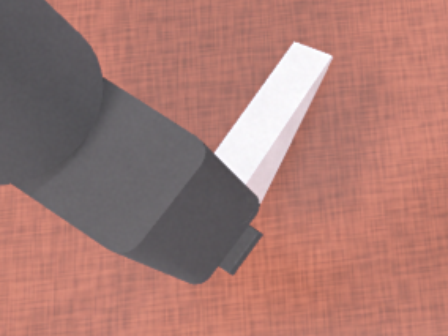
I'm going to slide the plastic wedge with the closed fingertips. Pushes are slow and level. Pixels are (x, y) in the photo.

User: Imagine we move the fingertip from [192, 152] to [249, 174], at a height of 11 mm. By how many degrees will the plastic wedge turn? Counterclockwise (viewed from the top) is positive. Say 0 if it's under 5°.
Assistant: 24
